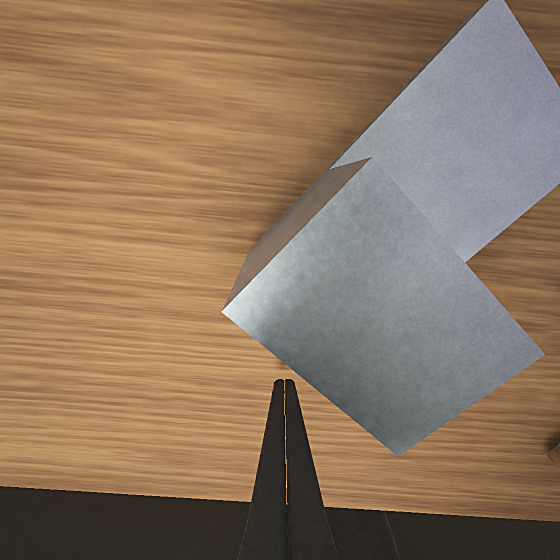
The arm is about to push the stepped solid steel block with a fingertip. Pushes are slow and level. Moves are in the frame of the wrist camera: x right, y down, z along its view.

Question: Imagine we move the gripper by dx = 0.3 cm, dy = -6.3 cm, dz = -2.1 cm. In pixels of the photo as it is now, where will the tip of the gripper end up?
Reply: [292, 234]

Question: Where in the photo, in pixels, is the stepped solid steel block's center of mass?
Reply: [381, 252]

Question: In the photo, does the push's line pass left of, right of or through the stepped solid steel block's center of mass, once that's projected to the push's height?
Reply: Left of it

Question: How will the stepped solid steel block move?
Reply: It slides, and turns clockwise by about 25° (seen from above).
